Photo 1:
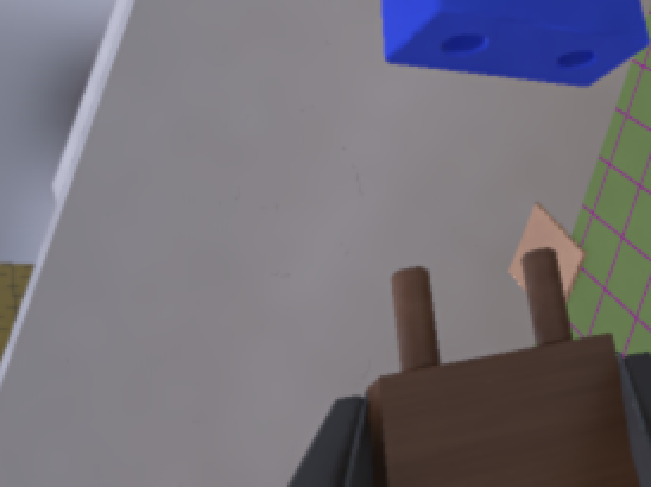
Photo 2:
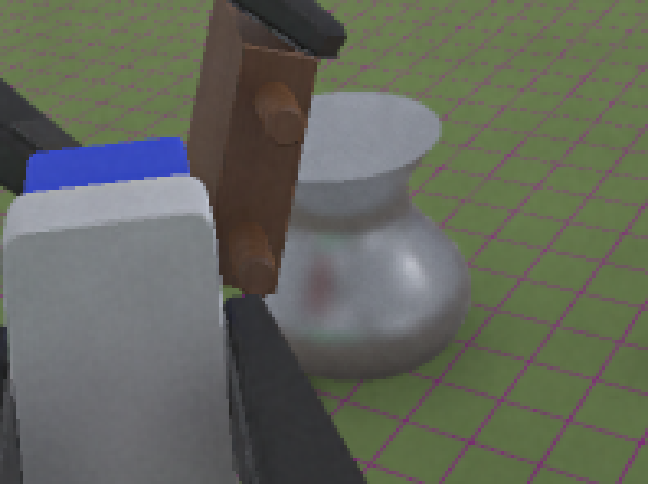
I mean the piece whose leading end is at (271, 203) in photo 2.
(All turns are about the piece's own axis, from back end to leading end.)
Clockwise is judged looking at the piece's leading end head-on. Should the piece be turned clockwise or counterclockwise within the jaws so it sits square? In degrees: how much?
Clockwise, 17.4°

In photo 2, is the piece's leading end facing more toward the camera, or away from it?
Toward

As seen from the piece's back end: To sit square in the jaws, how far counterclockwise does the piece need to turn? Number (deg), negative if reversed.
17.4

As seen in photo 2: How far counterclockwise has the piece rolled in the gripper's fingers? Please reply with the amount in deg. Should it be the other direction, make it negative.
17.4
